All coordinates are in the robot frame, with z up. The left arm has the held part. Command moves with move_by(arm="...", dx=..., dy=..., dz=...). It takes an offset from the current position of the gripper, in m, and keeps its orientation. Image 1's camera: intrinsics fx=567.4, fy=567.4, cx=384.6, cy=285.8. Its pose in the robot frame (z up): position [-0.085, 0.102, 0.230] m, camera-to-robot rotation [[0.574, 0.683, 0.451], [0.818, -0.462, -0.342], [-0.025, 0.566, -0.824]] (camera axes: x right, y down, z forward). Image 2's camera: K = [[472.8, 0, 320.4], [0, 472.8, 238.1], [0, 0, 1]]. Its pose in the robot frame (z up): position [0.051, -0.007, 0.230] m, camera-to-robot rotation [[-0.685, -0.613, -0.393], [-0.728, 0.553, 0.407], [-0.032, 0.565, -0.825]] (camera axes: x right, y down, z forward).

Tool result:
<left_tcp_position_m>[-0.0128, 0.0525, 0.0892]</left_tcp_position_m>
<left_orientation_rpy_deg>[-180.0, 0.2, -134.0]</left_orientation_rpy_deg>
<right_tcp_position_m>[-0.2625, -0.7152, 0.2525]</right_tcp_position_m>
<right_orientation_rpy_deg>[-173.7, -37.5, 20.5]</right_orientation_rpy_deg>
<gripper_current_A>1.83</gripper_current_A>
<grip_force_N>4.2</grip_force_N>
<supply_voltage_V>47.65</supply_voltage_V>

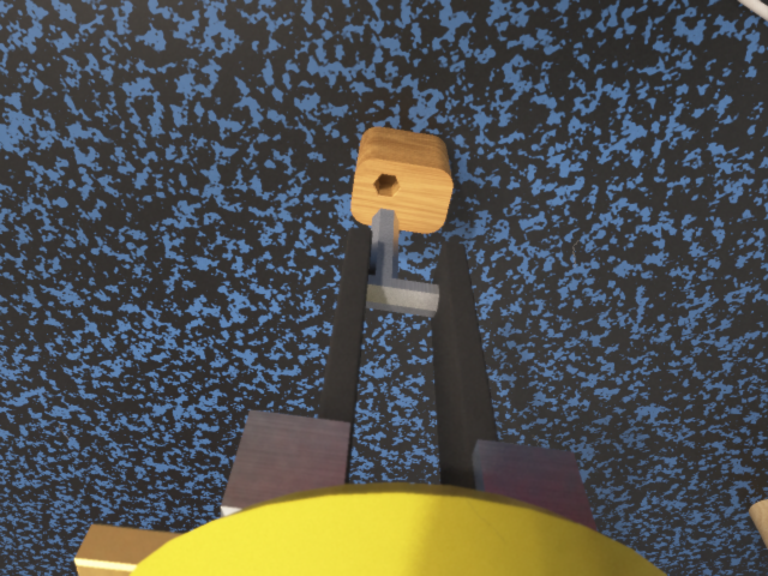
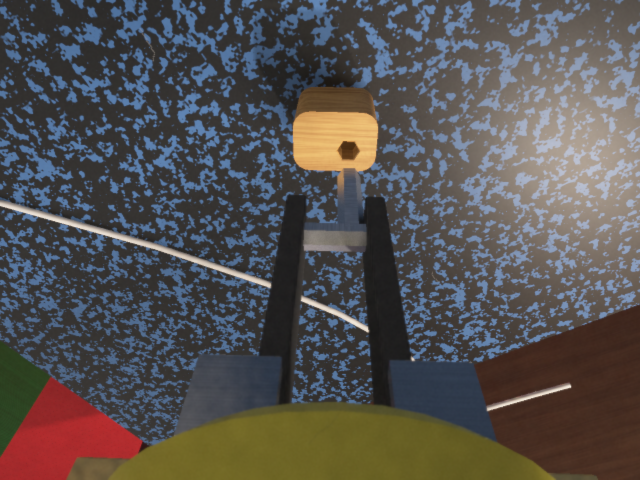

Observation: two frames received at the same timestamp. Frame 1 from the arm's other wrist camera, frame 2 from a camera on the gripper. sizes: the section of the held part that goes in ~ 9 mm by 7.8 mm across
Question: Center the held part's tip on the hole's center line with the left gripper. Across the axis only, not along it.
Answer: move_by(arm="left", dx=-0.0003, dy=0.0001, dz=0.0000)
